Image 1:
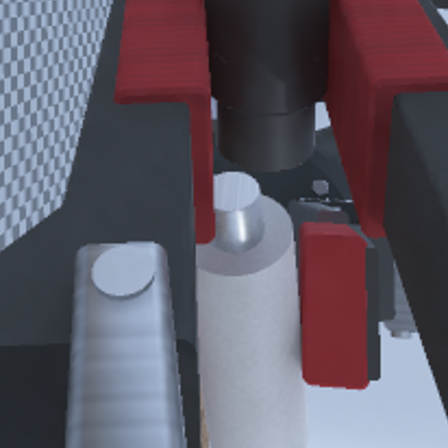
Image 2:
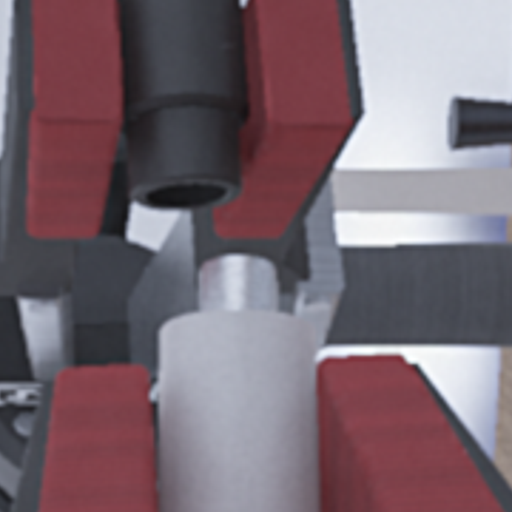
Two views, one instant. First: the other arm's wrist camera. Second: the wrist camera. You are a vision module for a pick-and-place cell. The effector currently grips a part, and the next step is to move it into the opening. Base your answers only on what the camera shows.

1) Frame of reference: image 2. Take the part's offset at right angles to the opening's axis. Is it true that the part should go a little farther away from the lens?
Yes

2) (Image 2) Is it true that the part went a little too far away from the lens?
No

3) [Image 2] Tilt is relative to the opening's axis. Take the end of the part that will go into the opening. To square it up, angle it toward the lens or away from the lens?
Toward the lens

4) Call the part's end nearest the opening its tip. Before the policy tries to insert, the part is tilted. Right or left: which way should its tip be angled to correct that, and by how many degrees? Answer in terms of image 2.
Left, 3.8 degrees

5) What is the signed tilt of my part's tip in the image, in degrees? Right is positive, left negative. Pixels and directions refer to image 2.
3.8°

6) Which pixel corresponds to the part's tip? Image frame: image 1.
(230, 190)

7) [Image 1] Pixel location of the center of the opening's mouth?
(265, 145)

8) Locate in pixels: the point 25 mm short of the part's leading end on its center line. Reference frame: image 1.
(245, 315)

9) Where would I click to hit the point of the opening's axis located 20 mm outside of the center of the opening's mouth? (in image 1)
(264, 265)

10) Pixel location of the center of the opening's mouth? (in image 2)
(186, 196)

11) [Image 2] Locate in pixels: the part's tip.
(238, 268)

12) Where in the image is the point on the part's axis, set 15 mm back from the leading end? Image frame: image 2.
(238, 395)

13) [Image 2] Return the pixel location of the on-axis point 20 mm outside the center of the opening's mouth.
(196, 361)

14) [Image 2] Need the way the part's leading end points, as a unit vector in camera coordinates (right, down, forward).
[0.02, -0.96, 0.27]

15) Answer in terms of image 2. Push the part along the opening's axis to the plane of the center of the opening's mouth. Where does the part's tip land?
(232, 185)

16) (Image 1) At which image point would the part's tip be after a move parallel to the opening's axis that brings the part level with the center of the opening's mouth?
(230, 130)

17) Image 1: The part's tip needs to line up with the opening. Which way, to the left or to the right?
right

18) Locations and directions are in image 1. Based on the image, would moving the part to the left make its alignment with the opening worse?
Yes

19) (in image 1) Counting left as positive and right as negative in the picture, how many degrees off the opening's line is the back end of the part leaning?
-4.7°

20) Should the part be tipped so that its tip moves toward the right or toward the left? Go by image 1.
Its tip should move toward the right.
